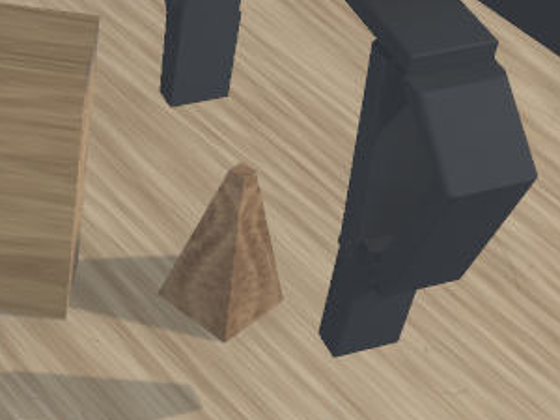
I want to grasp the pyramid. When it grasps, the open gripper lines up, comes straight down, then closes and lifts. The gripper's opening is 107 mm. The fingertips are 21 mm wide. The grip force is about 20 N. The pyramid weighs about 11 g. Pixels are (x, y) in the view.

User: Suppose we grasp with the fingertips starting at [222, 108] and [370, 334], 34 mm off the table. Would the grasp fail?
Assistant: Yes.
